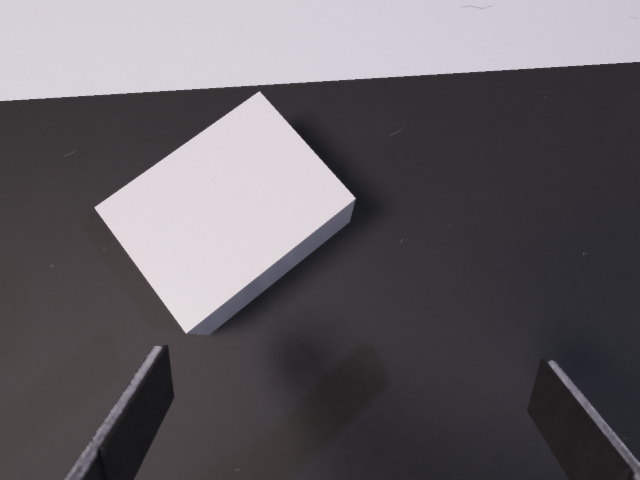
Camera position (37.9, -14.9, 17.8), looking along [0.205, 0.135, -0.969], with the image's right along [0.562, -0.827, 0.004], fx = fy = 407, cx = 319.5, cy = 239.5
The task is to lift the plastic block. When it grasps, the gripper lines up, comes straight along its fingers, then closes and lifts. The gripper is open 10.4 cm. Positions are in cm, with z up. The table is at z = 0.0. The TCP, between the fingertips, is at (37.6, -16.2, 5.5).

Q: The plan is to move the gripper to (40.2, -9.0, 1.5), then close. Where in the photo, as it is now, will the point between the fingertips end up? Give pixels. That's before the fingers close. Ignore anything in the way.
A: (233, 214)

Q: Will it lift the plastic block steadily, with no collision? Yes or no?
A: Yes

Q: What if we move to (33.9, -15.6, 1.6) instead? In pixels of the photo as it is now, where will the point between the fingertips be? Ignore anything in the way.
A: (274, 448)

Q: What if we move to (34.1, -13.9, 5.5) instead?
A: (213, 438)

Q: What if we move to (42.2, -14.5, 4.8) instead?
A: (380, 225)
